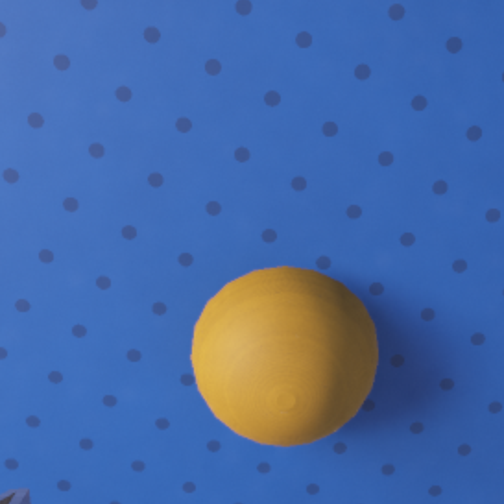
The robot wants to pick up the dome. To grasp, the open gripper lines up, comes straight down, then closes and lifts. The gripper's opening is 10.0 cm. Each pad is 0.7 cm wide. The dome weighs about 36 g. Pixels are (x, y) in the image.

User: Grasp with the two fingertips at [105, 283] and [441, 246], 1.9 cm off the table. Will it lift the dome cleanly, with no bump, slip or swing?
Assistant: No
